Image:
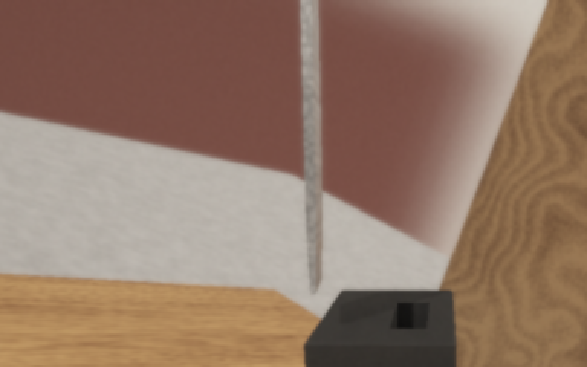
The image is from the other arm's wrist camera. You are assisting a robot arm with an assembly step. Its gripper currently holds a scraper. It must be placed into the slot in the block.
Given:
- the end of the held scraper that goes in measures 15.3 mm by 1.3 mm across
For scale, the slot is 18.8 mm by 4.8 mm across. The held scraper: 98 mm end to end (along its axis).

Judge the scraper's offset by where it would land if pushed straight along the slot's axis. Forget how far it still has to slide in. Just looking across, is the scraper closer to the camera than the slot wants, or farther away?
closer
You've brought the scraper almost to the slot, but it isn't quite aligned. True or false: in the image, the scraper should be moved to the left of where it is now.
False
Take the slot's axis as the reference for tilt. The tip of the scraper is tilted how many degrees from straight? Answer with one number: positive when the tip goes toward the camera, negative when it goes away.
+2.6°
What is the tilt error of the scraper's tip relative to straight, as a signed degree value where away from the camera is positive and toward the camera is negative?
-2.6°
